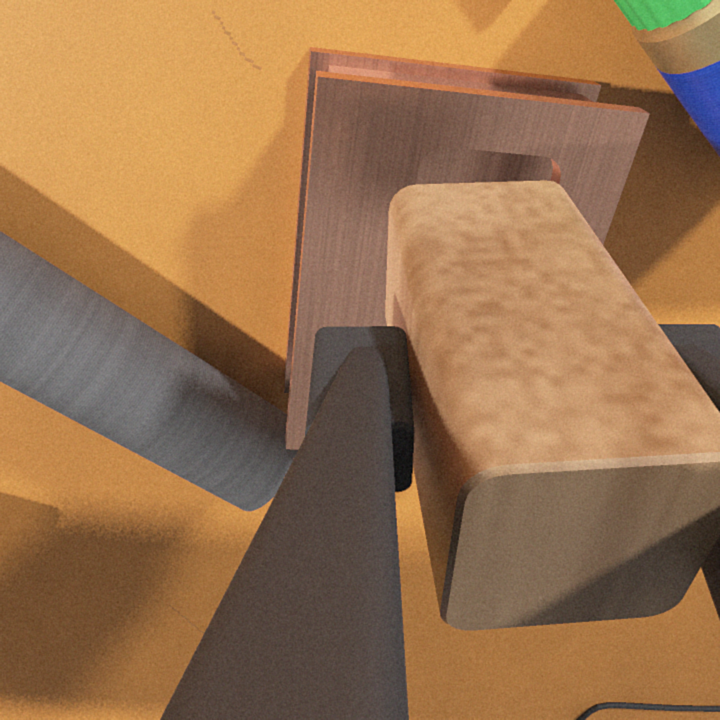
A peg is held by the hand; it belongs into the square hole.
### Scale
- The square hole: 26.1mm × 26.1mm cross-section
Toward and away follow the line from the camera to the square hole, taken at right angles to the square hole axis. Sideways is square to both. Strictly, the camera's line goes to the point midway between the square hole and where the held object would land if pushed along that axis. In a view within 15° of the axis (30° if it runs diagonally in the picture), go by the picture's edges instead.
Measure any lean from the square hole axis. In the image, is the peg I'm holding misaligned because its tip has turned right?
Yes
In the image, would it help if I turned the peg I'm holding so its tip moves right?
No
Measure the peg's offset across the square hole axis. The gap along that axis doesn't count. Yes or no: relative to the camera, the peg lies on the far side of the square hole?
No
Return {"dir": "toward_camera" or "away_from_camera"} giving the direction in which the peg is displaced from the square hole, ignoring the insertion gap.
{"dir": "toward_camera"}
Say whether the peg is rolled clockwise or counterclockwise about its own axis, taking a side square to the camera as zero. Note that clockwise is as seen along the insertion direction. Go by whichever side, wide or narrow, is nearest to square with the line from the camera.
clockwise
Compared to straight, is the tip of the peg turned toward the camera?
Yes
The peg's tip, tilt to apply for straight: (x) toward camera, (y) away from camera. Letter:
y
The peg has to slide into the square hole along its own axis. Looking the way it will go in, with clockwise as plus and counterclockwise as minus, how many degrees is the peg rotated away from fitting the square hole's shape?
-7.6°
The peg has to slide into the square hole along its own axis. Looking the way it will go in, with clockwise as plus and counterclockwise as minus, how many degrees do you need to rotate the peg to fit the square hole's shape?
+7.6°
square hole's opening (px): (479, 222)
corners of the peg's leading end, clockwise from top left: (393, 187), (565, 181), (535, 321), (387, 328)
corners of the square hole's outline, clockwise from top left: (422, 144), (567, 158), (527, 289), (398, 281)
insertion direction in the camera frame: [-0.12, -0.57, 0.81]
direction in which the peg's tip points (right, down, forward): [-0.08, -0.64, 0.76]
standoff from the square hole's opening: 0.026 m
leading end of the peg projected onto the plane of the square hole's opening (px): (434, 195)
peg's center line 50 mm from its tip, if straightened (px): (614, 521)
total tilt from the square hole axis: 5.4 degrees
